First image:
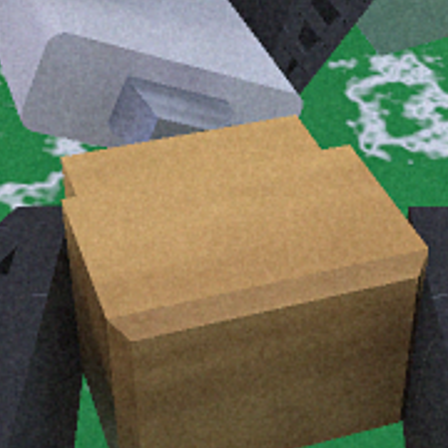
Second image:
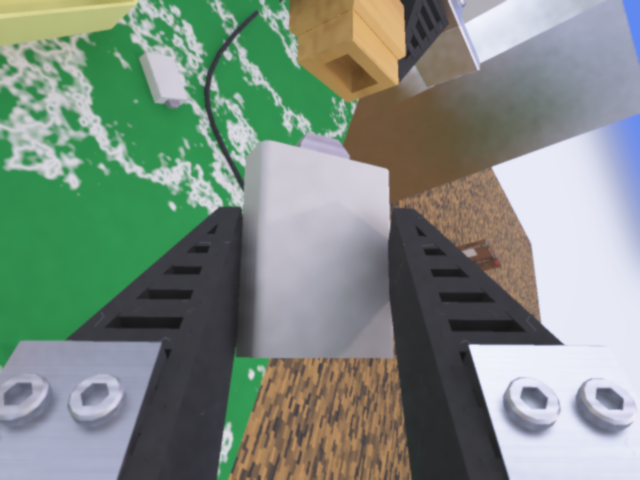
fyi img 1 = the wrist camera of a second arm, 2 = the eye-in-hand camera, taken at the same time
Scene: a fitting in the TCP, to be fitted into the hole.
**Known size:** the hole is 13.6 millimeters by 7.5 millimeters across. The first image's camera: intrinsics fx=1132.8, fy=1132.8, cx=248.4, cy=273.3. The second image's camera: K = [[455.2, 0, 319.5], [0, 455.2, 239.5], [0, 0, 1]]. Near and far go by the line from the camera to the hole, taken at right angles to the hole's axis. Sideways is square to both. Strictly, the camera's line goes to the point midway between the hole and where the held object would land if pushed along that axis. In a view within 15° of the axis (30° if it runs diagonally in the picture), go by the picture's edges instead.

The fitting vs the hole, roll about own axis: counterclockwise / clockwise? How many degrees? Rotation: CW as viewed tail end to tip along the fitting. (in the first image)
counterclockwise, 25°
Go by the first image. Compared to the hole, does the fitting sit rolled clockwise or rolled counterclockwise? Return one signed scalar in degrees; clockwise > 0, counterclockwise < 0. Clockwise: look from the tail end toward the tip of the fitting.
-25
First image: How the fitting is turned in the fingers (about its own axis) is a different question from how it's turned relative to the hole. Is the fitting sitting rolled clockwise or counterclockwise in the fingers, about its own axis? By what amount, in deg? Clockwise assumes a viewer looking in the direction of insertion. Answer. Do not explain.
clockwise, 28°
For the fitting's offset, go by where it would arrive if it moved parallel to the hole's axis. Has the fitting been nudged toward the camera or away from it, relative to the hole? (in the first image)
Away from it
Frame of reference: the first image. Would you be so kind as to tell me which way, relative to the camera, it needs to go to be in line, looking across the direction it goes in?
Toward the camera
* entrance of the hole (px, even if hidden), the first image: (182, 202)
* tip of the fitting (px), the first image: (184, 141)
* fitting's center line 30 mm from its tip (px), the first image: (113, 14)
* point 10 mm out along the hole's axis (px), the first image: (152, 144)
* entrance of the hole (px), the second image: (349, 74)
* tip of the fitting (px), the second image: (319, 139)
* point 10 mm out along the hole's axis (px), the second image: (350, 114)
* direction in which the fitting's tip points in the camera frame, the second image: [0.01, -0.97, 0.24]
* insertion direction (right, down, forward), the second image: [0.01, -0.97, 0.24]
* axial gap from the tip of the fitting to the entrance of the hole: 17 mm
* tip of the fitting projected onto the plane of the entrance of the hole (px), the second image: (320, 71)
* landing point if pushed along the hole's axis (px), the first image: (237, 235)
